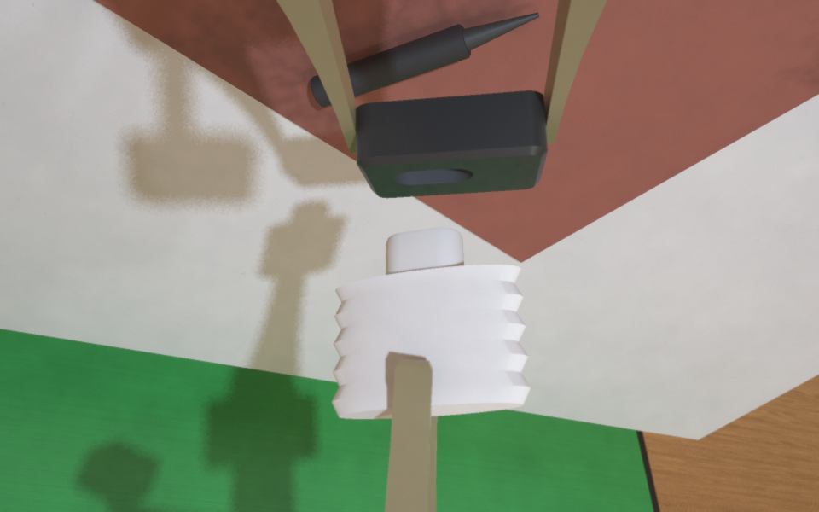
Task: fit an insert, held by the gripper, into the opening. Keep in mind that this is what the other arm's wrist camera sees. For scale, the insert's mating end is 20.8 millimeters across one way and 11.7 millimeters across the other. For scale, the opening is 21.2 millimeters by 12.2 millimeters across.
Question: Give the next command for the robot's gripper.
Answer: Swing the insert's back end 12.0° away from the camera, pivoting on its tip. Twist it 11.7° clockwise, as seen from its back end. Move the insert 3.2 mm right and 3.4 mm towards the camera. Then guide it straight in.

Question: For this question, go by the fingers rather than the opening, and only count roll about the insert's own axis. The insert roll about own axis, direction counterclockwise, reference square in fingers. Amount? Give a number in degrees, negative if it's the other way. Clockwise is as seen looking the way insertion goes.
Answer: 11.0

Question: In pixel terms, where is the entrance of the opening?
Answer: (433, 177)

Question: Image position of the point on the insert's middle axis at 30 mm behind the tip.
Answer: (426, 348)

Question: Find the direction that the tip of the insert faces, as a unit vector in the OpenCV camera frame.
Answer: [-0.01, -0.92, 0.39]

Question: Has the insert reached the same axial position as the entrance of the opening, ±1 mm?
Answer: No

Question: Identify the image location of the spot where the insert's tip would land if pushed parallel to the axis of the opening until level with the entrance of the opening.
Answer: (421, 181)
